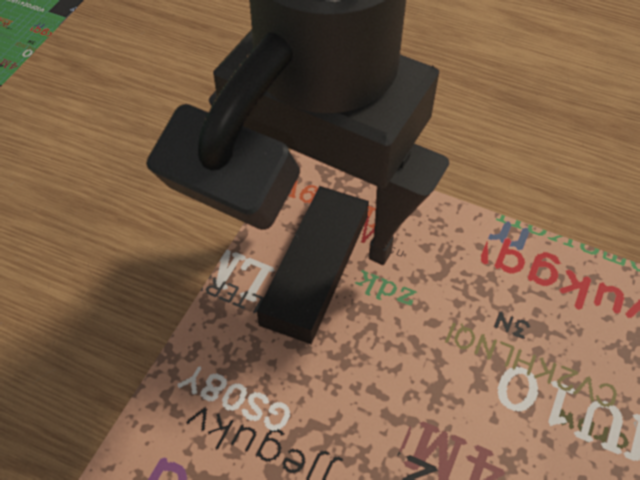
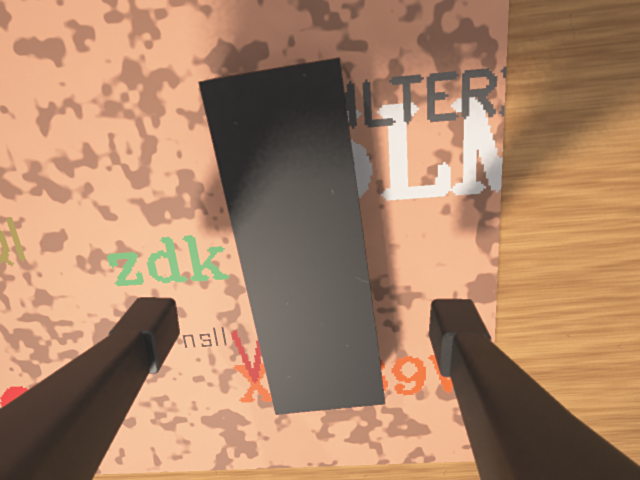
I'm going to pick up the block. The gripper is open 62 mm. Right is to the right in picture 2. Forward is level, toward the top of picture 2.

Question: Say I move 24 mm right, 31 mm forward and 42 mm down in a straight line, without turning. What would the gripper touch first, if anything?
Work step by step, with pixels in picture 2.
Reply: Path of the gripper's tip: (302, 317) to (390, 158)
Height above the table: 28 mm to -14 mm
After 31 mm, a finger hits the block at (232, 224).
Answer: The block
